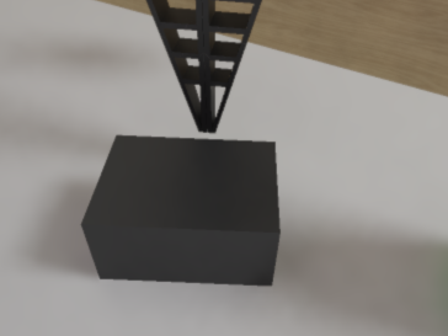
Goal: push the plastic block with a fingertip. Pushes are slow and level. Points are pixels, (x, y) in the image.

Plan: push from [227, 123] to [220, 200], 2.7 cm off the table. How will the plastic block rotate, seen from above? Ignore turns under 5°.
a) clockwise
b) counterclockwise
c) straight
a
